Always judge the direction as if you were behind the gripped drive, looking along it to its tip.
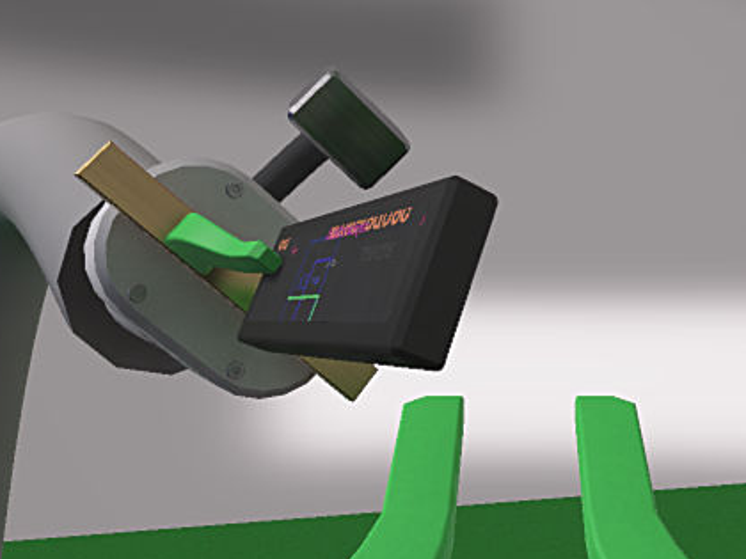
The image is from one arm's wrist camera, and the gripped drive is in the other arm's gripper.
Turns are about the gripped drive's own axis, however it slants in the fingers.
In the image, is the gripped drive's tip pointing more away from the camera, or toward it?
toward
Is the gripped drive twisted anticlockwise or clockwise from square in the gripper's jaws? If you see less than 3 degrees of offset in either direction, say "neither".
clockwise
